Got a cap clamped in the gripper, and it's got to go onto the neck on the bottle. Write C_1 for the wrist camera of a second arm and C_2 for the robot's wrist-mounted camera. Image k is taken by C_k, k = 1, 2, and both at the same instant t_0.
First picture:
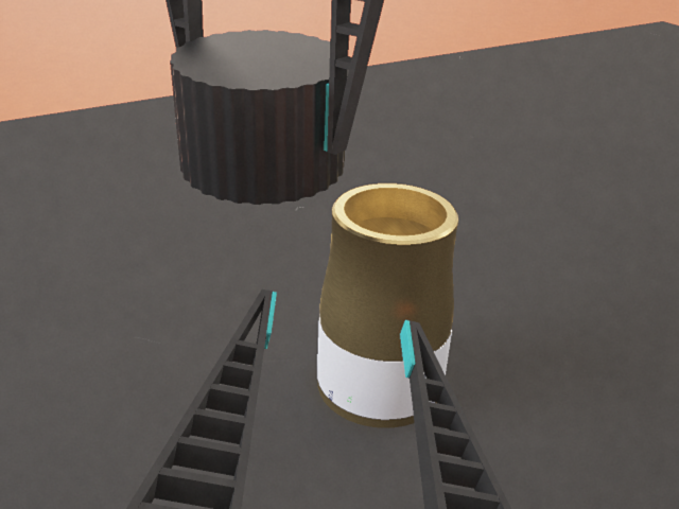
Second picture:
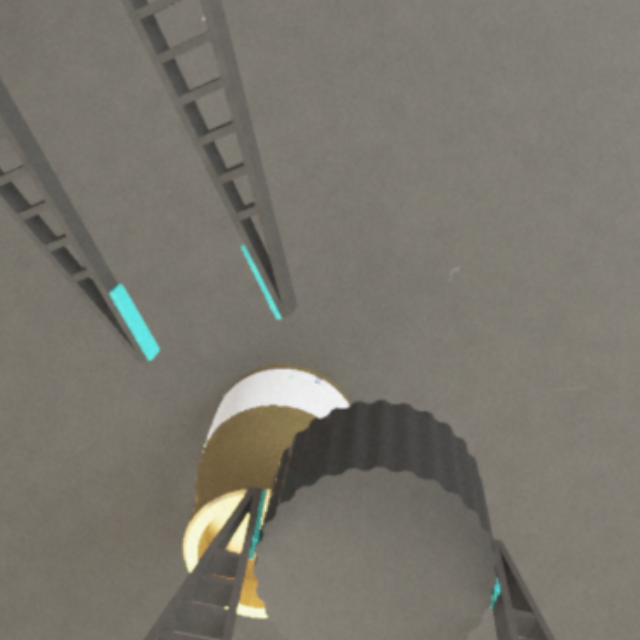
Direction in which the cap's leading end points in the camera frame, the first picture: [-0.03, 0.83, 0.56]
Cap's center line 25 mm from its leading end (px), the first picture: (260, 73)
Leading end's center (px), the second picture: (377, 497)
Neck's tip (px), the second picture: (261, 558)
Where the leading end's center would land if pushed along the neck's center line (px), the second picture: (377, 447)
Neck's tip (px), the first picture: (395, 210)
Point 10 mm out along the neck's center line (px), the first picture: (397, 180)
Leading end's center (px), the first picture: (263, 163)
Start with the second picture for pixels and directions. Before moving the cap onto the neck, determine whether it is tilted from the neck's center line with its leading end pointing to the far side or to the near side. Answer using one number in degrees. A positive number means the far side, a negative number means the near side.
+3
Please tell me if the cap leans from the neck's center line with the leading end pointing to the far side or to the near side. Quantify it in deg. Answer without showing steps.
Far side, 3°
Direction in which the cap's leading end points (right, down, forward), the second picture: [0.02, -0.43, 0.90]
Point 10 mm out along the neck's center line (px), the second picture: (255, 583)
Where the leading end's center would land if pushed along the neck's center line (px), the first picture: (264, 234)
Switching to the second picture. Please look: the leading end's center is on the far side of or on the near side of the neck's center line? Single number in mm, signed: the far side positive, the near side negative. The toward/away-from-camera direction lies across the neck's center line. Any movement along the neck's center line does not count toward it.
-34
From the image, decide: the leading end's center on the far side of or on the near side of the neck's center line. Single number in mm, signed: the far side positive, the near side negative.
-34
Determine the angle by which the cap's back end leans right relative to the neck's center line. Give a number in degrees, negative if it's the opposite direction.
-1
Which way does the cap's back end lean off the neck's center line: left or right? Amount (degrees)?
Left, 1°
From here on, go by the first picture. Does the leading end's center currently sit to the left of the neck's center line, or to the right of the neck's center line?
Left
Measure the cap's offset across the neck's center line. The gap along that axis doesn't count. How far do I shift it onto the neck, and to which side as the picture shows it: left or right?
38 mm to the right
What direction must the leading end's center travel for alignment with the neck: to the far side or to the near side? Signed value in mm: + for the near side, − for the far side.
-18
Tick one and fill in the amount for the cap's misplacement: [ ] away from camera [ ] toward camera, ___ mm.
Toward camera, 18 mm
